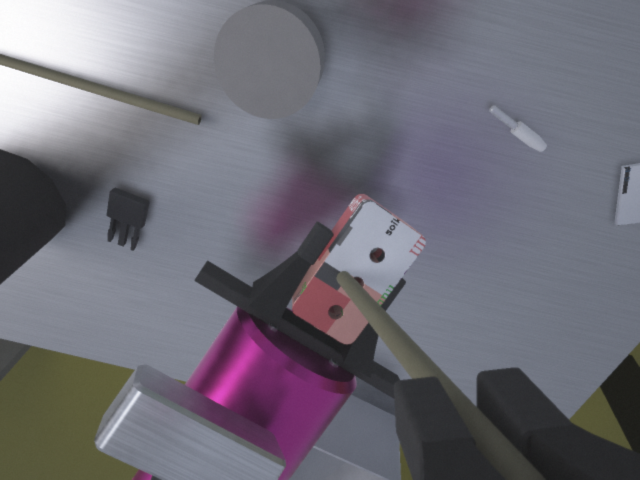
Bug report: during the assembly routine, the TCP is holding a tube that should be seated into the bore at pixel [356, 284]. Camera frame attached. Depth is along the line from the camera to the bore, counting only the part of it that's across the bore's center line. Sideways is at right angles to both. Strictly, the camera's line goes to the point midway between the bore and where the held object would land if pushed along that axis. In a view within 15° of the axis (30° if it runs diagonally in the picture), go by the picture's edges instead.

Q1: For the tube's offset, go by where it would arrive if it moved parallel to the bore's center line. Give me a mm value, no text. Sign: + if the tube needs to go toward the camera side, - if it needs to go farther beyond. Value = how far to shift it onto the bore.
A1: -6.2
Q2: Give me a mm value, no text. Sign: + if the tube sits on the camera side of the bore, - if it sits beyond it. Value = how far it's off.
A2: 6.2
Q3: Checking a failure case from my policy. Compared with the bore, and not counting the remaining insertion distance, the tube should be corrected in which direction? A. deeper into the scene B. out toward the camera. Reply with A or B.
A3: A
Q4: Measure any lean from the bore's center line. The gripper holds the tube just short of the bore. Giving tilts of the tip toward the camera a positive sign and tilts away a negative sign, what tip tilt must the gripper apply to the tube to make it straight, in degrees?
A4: +3.3°
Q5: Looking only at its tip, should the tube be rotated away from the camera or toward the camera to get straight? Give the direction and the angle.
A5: Toward the camera, 3.3°
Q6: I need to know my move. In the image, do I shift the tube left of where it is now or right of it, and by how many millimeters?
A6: Right of it, 4.1 mm
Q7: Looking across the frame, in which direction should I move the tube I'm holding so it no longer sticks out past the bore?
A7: To the right.
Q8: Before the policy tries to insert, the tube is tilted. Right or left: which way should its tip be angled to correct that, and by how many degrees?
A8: Right, 6.3 degrees
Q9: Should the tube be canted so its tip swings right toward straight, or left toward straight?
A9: Right
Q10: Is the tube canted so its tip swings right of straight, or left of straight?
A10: Left
